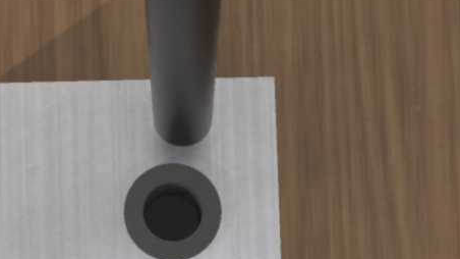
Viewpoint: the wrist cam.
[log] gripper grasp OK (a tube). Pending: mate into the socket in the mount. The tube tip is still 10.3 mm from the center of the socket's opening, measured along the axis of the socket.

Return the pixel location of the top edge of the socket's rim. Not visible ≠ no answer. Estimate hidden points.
x=172, y=182
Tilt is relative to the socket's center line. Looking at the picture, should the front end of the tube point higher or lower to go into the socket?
higher
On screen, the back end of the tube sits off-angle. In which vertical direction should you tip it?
Down
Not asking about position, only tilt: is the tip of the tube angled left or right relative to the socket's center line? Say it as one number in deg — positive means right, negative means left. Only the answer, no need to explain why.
1
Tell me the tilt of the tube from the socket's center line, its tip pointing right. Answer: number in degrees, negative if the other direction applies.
1
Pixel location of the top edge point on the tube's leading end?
x=182, y=91
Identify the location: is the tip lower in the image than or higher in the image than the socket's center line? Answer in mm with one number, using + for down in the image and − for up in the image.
-17.5
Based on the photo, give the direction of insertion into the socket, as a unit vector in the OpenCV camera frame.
[-0.02, 0.08, 1.00]
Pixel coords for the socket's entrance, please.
x=172, y=211
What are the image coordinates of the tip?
x=182, y=118
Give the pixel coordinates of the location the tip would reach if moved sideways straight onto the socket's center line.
x=173, y=205
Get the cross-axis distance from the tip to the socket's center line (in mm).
17.6
